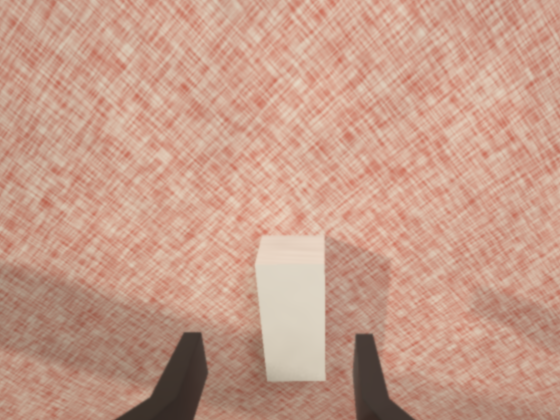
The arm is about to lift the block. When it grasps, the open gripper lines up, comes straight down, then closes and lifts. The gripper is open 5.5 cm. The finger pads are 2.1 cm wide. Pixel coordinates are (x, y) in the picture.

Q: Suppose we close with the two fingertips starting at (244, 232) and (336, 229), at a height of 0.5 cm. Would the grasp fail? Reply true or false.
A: false
